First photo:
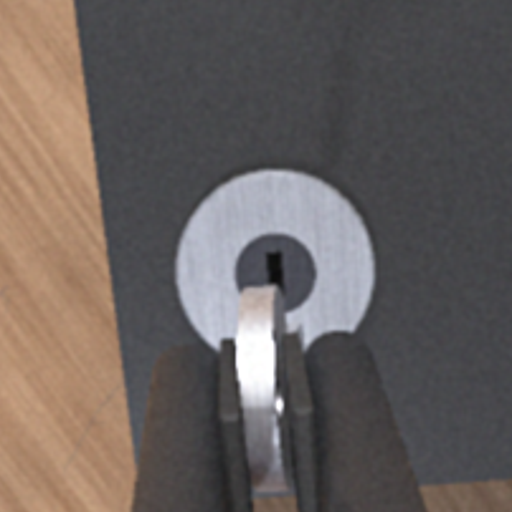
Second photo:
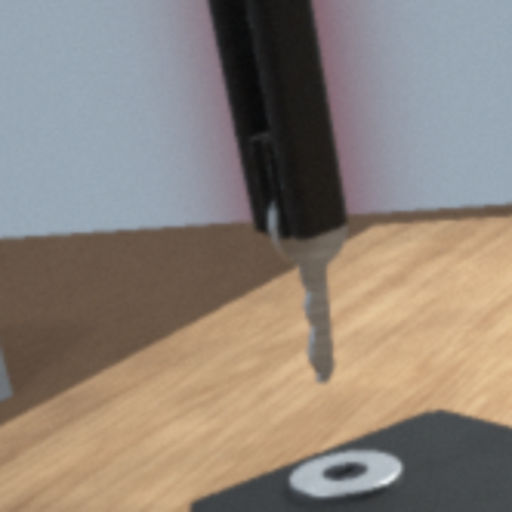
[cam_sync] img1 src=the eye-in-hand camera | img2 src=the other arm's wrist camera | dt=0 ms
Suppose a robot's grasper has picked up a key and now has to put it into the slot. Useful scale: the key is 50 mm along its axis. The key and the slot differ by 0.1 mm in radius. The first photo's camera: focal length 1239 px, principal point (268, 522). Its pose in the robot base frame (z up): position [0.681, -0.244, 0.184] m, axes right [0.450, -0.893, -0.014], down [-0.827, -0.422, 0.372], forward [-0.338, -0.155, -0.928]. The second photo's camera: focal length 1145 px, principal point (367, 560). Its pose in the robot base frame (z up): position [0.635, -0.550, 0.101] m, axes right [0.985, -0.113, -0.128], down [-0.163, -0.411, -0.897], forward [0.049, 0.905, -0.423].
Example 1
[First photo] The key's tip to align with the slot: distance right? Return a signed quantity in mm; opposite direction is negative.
-3.1
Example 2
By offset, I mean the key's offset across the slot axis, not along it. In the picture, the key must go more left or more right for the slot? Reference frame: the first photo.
More left
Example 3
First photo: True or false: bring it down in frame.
False
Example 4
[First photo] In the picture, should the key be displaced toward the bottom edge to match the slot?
No
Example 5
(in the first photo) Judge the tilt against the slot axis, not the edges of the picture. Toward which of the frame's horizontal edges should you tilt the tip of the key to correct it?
Toward the top edge
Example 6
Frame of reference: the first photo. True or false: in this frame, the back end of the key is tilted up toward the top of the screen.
True
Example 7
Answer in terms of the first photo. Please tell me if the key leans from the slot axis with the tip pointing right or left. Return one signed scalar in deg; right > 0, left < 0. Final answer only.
5
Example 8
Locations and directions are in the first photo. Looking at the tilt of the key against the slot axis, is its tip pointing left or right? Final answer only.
Right
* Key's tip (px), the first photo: (296, 344)
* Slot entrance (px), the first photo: (275, 274)
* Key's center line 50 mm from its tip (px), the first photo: (257, 407)
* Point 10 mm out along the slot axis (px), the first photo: (274, 286)
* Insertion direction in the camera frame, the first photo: [0.01, -0.37, 0.93]
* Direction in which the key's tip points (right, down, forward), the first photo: [0.10, -0.26, 0.96]
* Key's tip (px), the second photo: (322, 382)
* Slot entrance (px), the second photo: (345, 471)
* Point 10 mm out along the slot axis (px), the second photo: (340, 436)
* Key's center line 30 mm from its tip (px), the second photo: (312, 262)
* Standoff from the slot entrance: 26.7 mm
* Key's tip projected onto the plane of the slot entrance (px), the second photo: (336, 479)
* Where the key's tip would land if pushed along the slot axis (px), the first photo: (295, 304)
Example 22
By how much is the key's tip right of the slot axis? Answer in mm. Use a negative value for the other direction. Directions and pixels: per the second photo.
-2.6
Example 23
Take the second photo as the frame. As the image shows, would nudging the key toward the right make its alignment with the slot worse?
No
